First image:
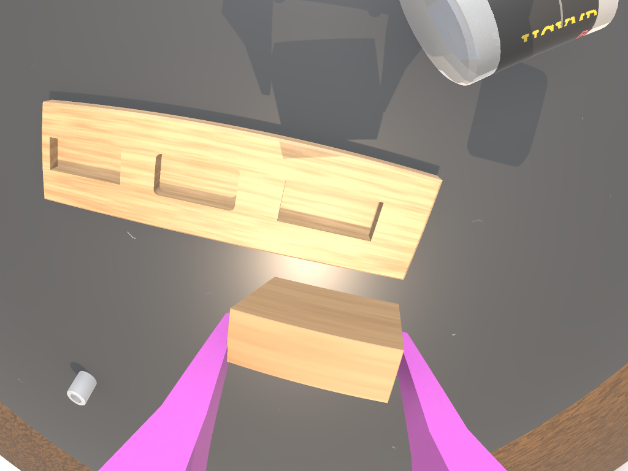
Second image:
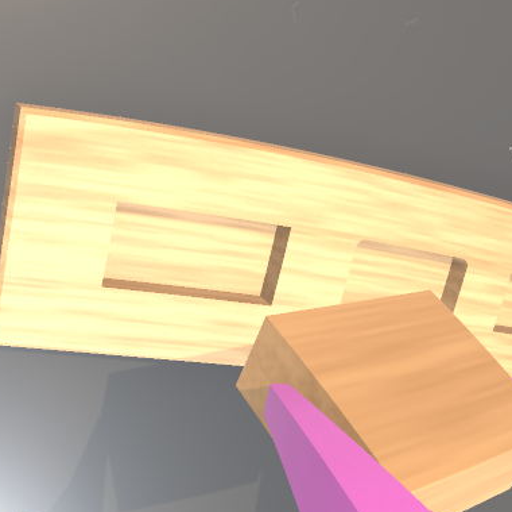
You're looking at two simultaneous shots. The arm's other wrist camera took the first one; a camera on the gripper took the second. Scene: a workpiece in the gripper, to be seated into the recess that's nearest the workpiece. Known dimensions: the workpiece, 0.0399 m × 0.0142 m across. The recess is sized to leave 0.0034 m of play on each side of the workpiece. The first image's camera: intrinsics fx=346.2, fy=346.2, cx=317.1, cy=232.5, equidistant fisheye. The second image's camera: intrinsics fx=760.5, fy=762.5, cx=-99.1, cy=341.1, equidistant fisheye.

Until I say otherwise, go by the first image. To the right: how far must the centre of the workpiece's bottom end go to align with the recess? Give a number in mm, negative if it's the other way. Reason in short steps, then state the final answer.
Leading end at [331, 311], recess at [330, 211]
Gap along the axis ≈ 64.1 mm
Pushed straight in, it lands at [326, 226]
Its miss has a component of 4.5 px to the left
Scale that way ≈ 2.12 px/mm
Offset = 4.5 / 2.12 = 2.1 mm
So: 2.1

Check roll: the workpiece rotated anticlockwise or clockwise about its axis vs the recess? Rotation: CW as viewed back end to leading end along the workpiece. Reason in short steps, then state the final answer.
Across its leading end, its midline runs from [271, 297] to [393, 324]
Matched to the recess, that would run from [272, 291] to [391, 329]
So it's rolled about 5° anticlockwise
So: anticlockwise

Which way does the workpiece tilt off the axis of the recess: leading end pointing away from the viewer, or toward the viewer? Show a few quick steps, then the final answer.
Leading end at [331, 311]
30 mm back along its center line: [312, 351]
If it were straight, that would be at [335, 385]
The difference has a component of 28.3 px toward the viewer
At about 2.71 px/mm, that's 28.3 / 2.71 = 10.4 mm
Its back end leans asin(10.4 / 30) = 20° that way, so its leading end points away from the viewer
So: away

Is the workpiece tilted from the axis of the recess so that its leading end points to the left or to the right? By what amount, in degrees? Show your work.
Leading end at [331, 311]
30 mm back along its center line: [312, 351]
If it were straight, that would be at [335, 385]
The difference has a component of 20.1 px to the left
At about 4.15 px/mm, that's 20.1 / 4.15 = 4.8 mm
Its back end leans asin(4.8 / 30) = 9° that way, so its leading end points to the right
So: right, 9°

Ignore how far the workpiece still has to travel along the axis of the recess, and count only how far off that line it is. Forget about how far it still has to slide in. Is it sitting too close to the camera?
No
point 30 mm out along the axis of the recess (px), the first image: [332, 240]
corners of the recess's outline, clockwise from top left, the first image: [285, 179], [383, 202], [370, 241], [276, 220]
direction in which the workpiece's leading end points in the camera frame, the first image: [0.19, -0.10, 0.98]
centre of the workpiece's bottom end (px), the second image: [340, 334]
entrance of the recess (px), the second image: [199, 256]
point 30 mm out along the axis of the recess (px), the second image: [250, 302]
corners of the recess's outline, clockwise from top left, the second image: [117, 201], [291, 227], [271, 306], [101, 287]
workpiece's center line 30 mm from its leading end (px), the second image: [449, 470]
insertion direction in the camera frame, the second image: [0.00, -0.41, 0.91]
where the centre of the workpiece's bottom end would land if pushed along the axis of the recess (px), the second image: [205, 224]
